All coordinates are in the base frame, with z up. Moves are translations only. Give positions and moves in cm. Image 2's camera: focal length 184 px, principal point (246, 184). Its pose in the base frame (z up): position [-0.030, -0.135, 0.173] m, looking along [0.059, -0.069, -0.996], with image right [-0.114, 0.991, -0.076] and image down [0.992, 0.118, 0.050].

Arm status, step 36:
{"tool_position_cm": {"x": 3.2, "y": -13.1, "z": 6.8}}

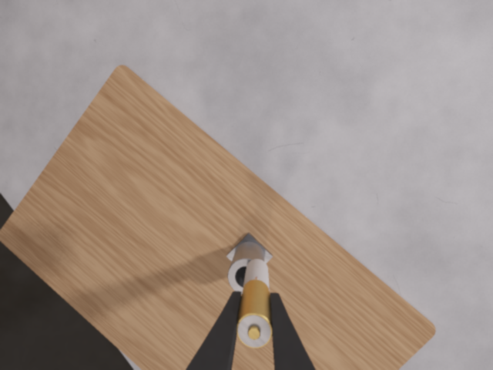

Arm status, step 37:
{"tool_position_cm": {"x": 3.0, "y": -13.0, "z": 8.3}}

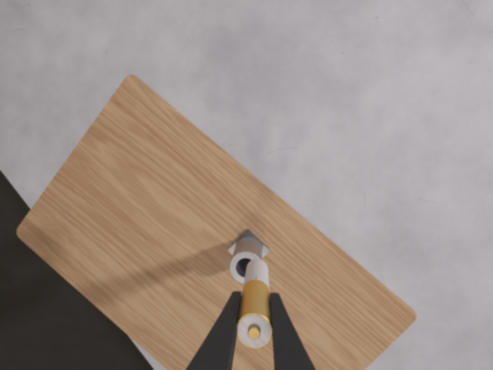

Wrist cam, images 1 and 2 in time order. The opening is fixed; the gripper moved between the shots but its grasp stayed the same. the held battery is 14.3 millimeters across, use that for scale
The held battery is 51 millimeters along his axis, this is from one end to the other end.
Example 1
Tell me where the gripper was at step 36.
{"x": 3.2, "y": -13.1, "z": 6.8}
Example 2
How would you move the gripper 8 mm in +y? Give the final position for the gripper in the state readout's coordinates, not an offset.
{"x": 3.0, "y": -12.2, "z": 8.3}
